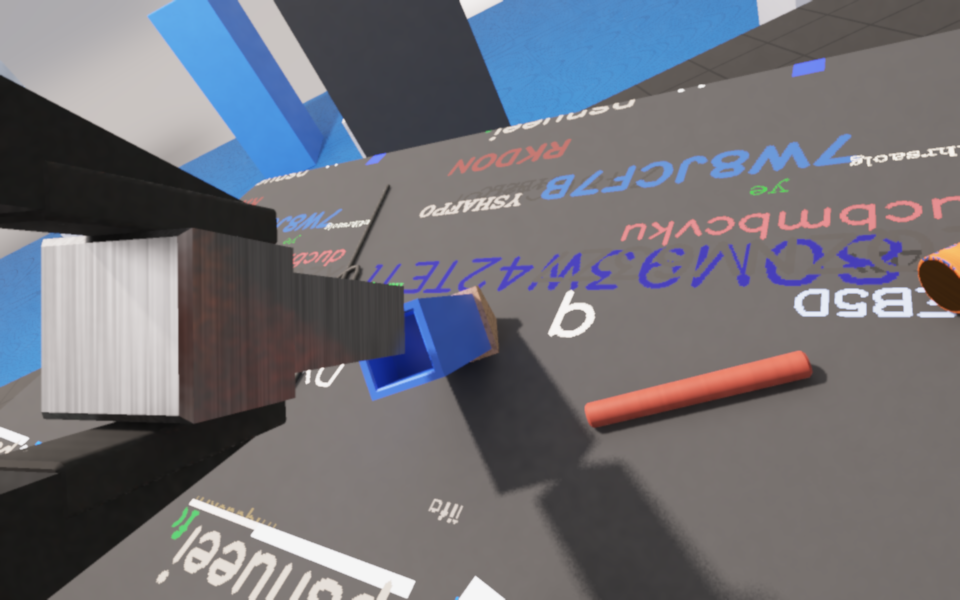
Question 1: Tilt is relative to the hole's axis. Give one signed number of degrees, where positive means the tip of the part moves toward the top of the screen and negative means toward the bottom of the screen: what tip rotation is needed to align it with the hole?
3.7
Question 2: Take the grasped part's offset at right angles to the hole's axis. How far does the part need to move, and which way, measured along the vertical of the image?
8 mm toward the bottom
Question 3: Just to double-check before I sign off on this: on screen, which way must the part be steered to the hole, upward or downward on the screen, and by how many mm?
Downward, 8 mm
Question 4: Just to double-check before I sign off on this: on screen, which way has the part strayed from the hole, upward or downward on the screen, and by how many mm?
Upward, 8 mm
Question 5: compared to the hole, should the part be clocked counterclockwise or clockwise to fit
counterclockwise
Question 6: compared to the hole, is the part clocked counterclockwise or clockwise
clockwise
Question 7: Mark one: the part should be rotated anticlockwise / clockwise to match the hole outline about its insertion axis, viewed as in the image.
anticlockwise
